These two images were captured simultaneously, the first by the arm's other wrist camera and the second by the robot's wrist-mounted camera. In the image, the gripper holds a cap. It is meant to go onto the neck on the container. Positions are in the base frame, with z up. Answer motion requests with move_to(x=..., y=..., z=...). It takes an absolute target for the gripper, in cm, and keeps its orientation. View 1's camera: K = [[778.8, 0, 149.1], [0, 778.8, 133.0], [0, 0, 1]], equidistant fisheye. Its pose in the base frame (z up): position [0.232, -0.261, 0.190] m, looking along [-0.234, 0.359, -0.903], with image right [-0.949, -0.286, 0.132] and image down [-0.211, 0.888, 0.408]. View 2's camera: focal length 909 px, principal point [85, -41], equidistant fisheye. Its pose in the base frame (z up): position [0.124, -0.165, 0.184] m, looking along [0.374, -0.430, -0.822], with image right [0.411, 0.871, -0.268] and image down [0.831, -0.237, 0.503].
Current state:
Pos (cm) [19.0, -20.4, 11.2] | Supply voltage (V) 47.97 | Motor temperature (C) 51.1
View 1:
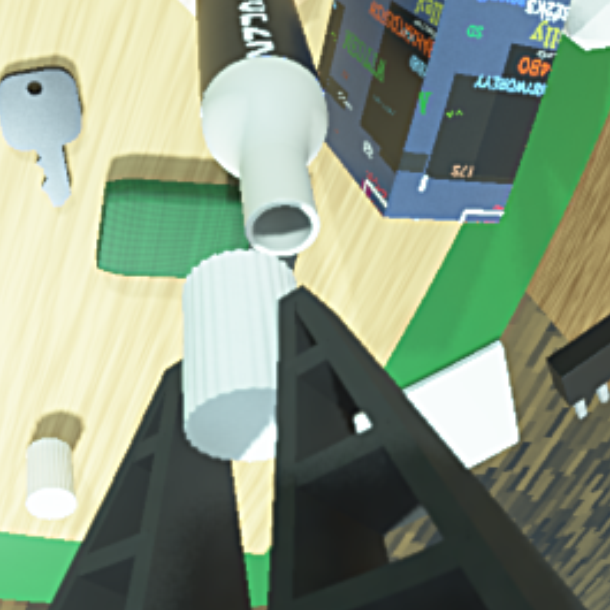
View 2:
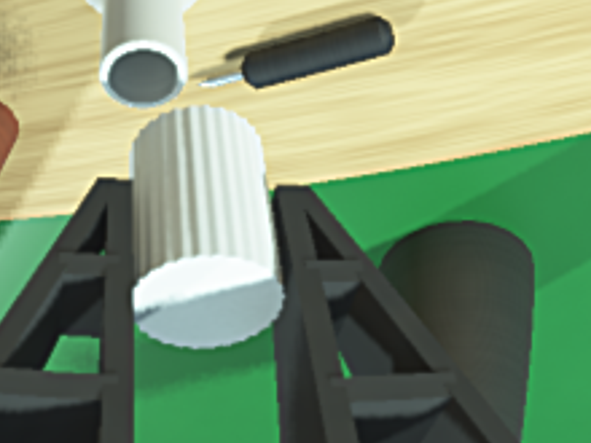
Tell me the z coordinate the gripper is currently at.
11.2
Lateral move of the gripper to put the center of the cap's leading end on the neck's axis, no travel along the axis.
move_to(x=18.4, y=-20.8, z=11.4)
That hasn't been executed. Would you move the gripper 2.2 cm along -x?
move_to(x=16.8, y=-20.4, z=11.2)
